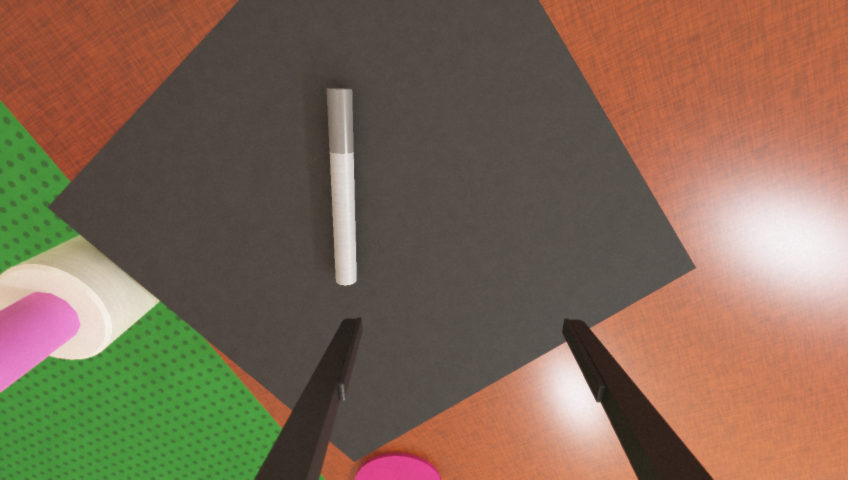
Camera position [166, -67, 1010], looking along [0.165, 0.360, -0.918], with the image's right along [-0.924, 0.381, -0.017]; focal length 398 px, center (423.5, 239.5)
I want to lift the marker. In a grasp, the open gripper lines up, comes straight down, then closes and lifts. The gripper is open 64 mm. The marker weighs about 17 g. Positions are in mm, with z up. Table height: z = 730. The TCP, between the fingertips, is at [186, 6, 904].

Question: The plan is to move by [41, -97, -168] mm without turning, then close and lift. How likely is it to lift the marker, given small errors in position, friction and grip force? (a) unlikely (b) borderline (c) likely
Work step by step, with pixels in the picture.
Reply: Open fingertips: [279, 70] and [379, 70]
Their height above the table: 6 mm
Way in: clear.
Between the pads: nothing. They close 8 mm to the side of it.
Answer: a

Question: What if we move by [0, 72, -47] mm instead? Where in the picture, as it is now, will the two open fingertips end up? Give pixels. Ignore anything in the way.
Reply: [440, 380] and [571, 381]

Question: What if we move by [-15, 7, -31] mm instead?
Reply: [418, 279] and [582, 280]

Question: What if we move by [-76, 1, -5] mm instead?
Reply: [591, 238] and [806, 238]

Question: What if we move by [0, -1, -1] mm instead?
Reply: [361, 318] and [560, 319]
